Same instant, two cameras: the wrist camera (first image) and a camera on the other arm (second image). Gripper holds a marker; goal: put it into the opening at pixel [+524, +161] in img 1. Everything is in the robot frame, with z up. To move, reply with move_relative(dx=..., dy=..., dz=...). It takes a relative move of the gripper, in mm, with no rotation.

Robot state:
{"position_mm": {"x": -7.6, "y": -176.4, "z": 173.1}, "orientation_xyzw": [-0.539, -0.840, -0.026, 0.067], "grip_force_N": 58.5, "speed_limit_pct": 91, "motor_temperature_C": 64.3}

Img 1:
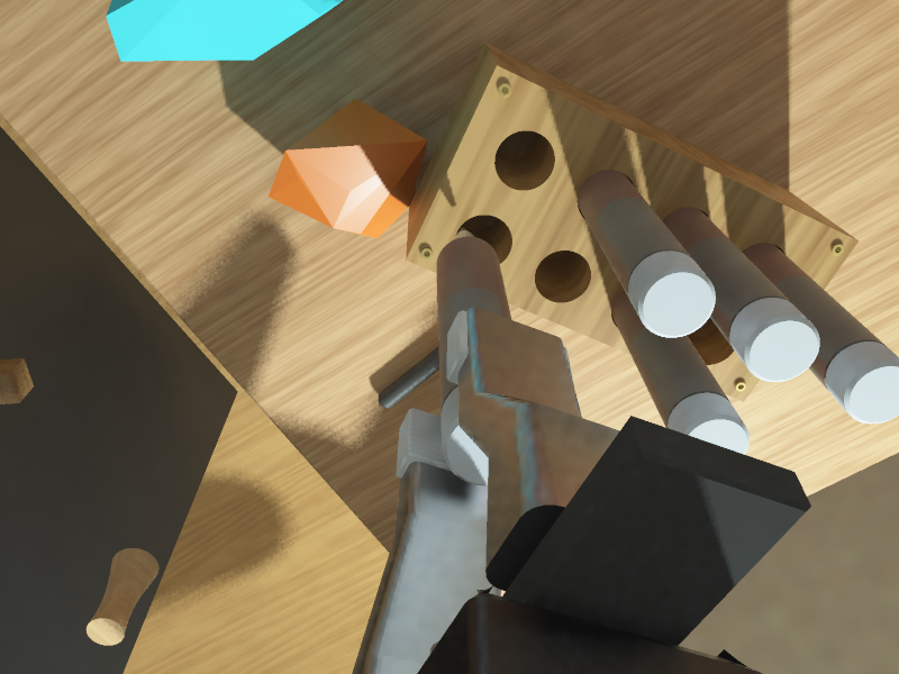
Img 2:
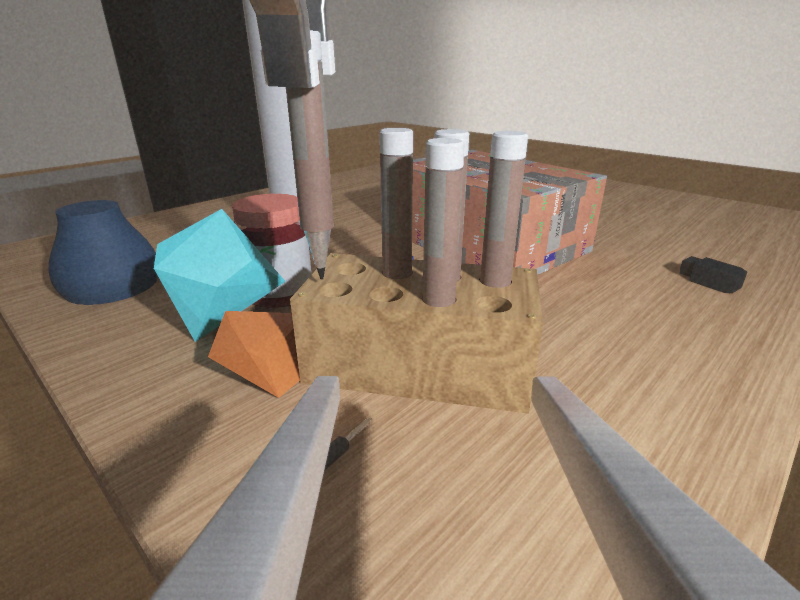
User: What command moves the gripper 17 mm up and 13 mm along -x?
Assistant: move_relative(dx=-13.0, dy=0.0, dz=17.0)
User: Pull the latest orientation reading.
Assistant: [-0.539, -0.840, -0.026, 0.067]
